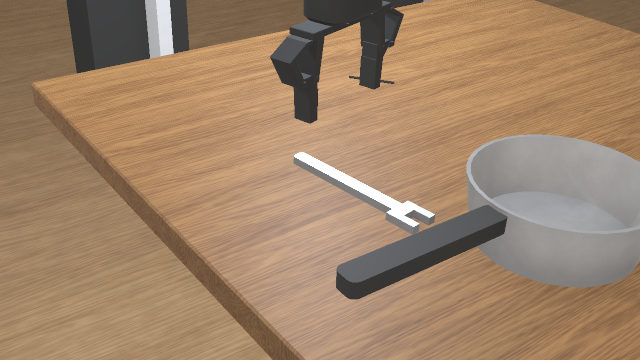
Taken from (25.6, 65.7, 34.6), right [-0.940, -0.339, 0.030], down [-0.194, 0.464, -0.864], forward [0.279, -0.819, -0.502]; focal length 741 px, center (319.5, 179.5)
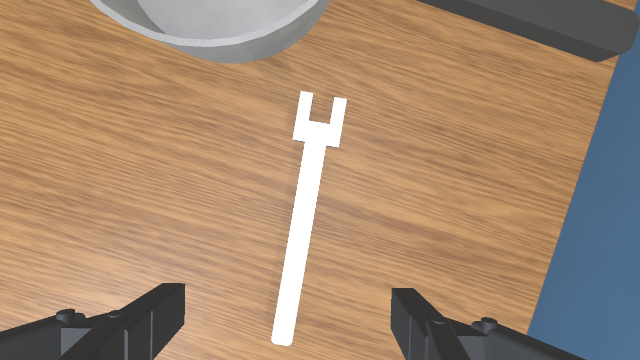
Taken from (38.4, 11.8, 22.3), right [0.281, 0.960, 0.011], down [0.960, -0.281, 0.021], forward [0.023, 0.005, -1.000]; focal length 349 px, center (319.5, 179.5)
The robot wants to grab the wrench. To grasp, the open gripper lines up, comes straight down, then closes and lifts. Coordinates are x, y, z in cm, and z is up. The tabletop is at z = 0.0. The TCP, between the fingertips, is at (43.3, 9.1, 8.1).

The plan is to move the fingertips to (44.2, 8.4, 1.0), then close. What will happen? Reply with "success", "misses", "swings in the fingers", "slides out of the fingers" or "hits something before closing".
misses

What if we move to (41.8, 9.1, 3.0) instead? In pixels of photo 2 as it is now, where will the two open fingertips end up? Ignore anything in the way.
(211, 242) and (363, 245)

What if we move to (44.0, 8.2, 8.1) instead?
(168, 326) and (373, 330)
